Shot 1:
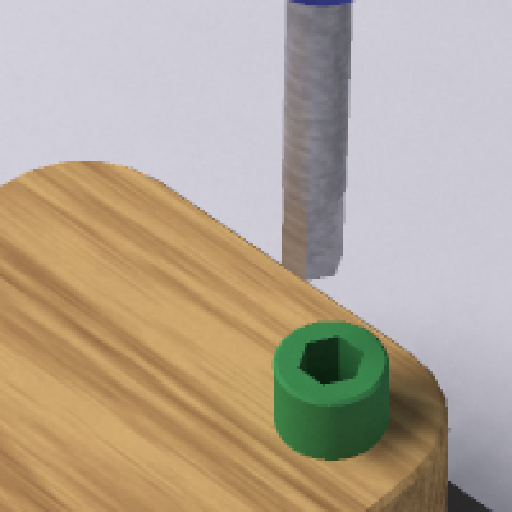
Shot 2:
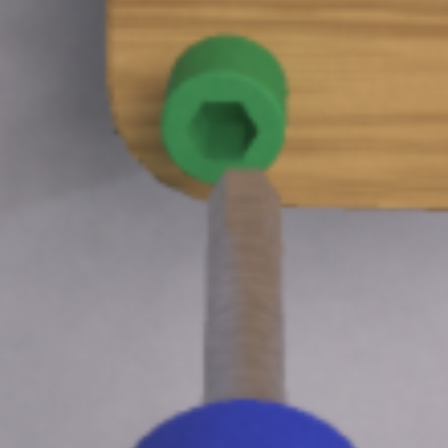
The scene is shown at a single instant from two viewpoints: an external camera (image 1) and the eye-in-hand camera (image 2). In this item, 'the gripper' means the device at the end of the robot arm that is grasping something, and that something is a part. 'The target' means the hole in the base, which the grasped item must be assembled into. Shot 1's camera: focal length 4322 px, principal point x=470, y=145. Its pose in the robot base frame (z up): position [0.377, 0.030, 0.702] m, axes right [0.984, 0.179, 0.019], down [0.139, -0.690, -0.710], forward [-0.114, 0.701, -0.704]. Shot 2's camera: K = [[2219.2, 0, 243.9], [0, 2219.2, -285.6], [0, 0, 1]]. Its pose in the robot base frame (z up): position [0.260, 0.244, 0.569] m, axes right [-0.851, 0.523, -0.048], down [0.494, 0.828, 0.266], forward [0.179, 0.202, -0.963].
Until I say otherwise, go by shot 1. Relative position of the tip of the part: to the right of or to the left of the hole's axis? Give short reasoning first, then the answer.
Tip at x=311, y=263, hole at x=331, y=360
Gap along the axis ≈ 12.1 mm
Pushed straight in, it lands at x=312, y=346
Its miss has a component of 18.1 px to the left
Scale that way ≈ 10.0 px/mm
Offset = 18.1 / 10.0 = 1.8 mm
Answer: Left
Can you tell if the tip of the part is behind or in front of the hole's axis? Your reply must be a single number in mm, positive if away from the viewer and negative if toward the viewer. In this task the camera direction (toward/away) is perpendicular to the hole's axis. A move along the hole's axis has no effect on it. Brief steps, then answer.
Shot 1: tip at x=311, y=263, hole at x=331, y=360
Shot 2: tip at x=244, y=194, hole at x=222, y=130
Let g be the gap along the axis, d the offset away from shot 1's camera, and s the offset to the right in shot 1
s ≈ -1.8 mm
In shot 1 it looks 9.5 mm out along the axis: 0.67 g + 0.74 d = 9.5
In shot 2 it looks 2.6 mm across the axis (right is positive): 0.77 d - 0.64 s = 2.6
Solving: g = 12.1 mm, d = 1.9 mm
Answer: 1.9
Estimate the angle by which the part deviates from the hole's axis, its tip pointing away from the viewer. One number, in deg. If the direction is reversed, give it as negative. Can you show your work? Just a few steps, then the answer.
If it were straight, the part would be seen about 44° from end-on
It's seen about 49° from end-on
Its tail end leans 49 - 44 = 5° away from the viewer, so its tip points toward the viewer
Answer: -5
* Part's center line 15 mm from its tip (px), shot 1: x=315, y=145
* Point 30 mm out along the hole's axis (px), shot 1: x=329, y=147
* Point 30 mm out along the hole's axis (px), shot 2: x=200, y=300
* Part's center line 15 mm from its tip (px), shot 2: x=244, y=298
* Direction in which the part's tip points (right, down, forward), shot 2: [0.00, -0.35, 0.94]
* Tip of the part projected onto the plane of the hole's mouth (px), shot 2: x=250, y=132
